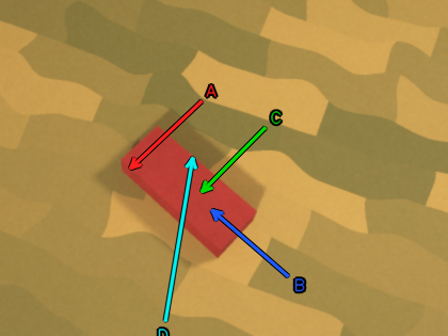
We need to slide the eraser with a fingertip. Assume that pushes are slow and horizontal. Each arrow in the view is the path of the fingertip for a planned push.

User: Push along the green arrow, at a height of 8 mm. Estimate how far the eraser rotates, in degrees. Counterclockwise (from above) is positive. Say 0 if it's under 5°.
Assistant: -22
